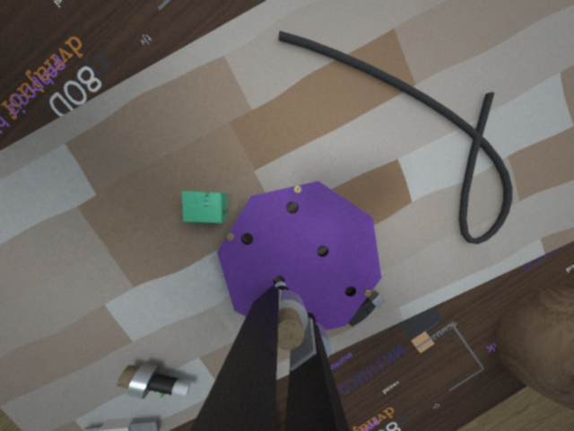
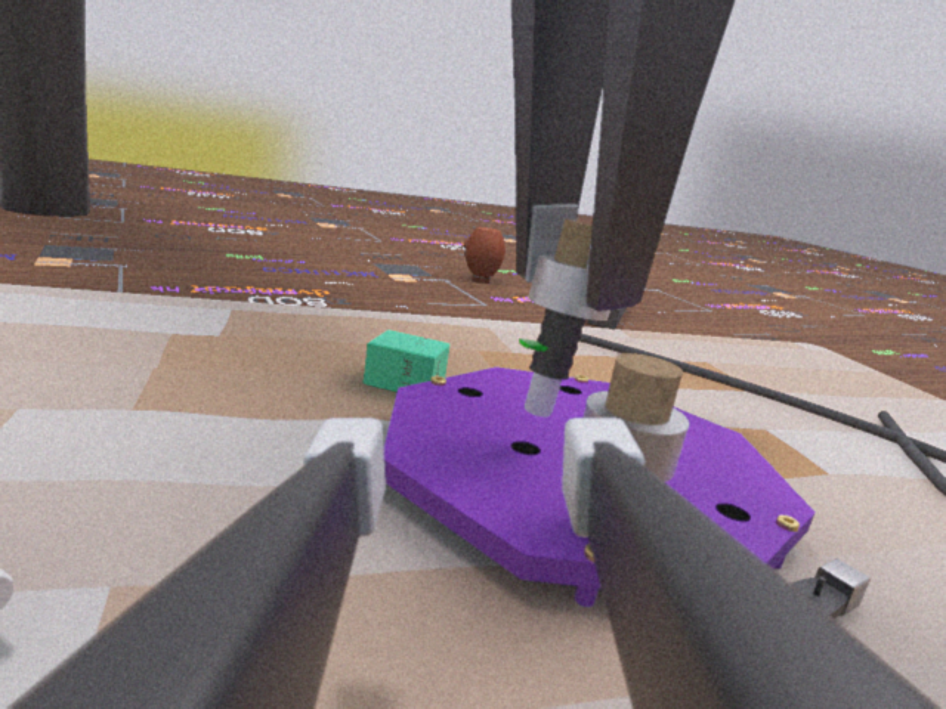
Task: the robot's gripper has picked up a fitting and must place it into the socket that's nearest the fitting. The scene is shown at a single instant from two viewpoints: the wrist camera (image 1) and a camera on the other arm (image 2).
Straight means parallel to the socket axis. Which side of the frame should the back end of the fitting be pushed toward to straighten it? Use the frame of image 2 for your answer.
Left
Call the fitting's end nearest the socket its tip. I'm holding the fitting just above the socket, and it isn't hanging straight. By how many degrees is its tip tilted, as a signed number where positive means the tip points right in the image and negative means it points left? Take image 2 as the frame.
-4.4°
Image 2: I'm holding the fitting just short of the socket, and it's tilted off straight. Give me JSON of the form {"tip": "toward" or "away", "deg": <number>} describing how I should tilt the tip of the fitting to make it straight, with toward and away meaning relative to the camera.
{"tip": "away", "deg": 4.9}
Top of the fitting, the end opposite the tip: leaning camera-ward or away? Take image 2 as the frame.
Away
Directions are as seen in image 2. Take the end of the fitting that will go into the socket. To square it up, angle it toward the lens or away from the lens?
Away from the lens
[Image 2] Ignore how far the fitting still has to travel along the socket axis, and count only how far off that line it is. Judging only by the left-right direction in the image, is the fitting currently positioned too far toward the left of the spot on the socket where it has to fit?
No
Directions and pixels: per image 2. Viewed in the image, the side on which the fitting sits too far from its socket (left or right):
Right
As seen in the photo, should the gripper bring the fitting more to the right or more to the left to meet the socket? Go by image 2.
It should bring it more to the left.
